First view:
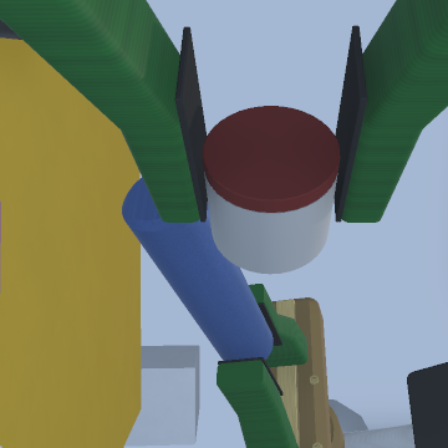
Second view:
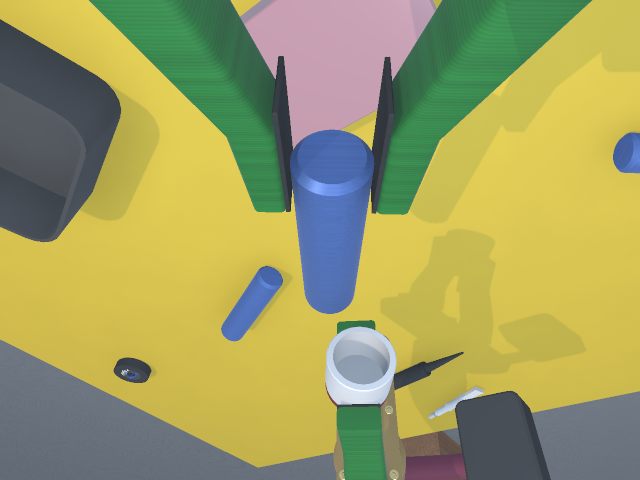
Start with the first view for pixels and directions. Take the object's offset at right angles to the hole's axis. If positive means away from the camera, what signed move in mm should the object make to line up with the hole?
-17.0 mm
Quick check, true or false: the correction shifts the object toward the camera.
True
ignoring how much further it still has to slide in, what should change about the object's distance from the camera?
make it closer
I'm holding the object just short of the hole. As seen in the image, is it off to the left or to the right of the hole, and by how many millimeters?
To the left, 25.9 mm
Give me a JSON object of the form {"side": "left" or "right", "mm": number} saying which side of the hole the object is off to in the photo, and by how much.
{"side": "left", "mm": 25.9}
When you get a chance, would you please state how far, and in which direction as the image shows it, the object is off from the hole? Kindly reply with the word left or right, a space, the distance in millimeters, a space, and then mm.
left 25.9 mm
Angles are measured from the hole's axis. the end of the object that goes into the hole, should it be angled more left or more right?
right
